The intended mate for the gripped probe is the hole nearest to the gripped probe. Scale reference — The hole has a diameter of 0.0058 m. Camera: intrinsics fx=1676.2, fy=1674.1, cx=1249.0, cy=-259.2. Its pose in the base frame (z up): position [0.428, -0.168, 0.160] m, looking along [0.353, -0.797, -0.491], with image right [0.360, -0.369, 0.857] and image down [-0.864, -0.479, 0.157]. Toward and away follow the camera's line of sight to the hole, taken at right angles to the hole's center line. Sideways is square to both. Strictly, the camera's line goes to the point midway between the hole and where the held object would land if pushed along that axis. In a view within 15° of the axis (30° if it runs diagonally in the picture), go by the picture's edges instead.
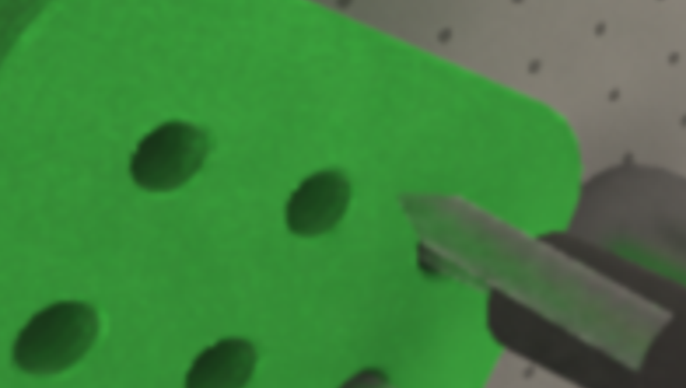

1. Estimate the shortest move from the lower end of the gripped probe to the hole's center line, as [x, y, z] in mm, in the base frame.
[-3.3, -0.7, 0.0]

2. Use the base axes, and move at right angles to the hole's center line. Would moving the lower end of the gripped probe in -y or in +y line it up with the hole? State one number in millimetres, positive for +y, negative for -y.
-0.7

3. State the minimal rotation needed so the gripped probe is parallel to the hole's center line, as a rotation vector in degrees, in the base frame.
[2, 2, 0]

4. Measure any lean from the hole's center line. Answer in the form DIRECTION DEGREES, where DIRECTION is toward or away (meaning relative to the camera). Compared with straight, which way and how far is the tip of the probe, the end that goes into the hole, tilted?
away 2.1

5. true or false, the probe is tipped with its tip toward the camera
false

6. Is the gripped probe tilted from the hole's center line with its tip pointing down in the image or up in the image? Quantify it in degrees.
2.6° up

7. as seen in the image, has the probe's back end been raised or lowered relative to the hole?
it's been lowered.

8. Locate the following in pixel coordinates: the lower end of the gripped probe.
x=400, y=196

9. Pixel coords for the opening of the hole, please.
x=321, y=205

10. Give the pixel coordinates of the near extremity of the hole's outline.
x=296, y=193

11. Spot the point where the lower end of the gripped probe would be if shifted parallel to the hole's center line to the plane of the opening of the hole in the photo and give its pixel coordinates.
x=337, y=166

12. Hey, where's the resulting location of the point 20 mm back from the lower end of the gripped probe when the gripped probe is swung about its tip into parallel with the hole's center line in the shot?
x=558, y=271
